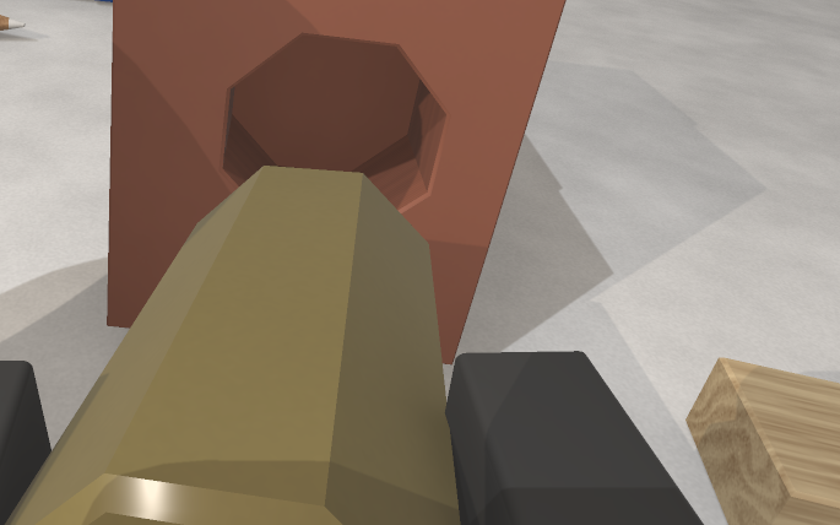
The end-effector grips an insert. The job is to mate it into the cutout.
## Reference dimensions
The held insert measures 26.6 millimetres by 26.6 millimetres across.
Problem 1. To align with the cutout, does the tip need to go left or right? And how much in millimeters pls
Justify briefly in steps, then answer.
Tip at [309, 271], cutout at [331, 143]
Gap along the axis ≈ 23.5 mm
Pushed straight in, it lands at [305, 176]
Its miss has a component of 29.3 px left
Scale that way ≈ 6.9 px/mm
Offset = 29.3 / 6.9 = 4.2 mm
Answer: Right, 4.2 mm
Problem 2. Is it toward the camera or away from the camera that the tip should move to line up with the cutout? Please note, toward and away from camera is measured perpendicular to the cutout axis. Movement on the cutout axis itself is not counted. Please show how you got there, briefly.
Tip at [309, 271], cutout at [331, 143]
Gap along the axis ≈ 23.5 mm
Pushed straight in, it lands at [305, 176]
Its miss has a component of 30.5 px away from the camera
Scale that way ≈ 6.1 px/mm
Offset = 30.5 / 6.1 = 5.0 mm
Answer: Toward
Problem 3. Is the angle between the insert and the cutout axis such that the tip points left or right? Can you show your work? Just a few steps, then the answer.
Tip at [309, 271]
30 mm back along its center line: [268, 445]
If it were straight, that would be at [318, 492]
The difference has a component of 45.0 px left
At about 12.44 px/mm, that's 45.0 / 12.44 = 3.6 mm
Its tail end leans asin(3.6 / 30) = 7° that way, so its tip points right
Answer: Right
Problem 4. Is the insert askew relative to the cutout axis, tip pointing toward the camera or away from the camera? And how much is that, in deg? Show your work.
Tip at [309, 271]
30 mm back along its center line: [268, 445]
If it were straight, that would be at [318, 492]
The difference has a component of 42.7 px toward the camera
At about 8.7 px/mm, that's 42.7 / 8.7 = 4.9 mm
Its tail end leans asin(4.9 / 30) = 9° that way, so its tip points away from the camera
Answer: Away, 9 deg
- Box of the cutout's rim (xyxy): [223, 38, 443, 235]
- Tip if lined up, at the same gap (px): [342, 233]
